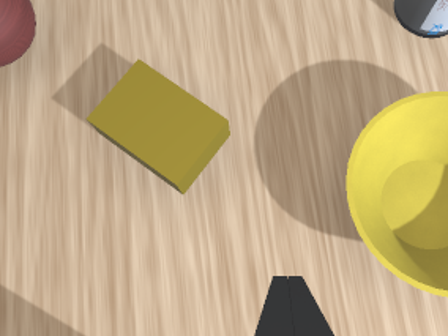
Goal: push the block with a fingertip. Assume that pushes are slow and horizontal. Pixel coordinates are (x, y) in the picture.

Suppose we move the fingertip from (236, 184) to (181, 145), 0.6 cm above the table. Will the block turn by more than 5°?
No.
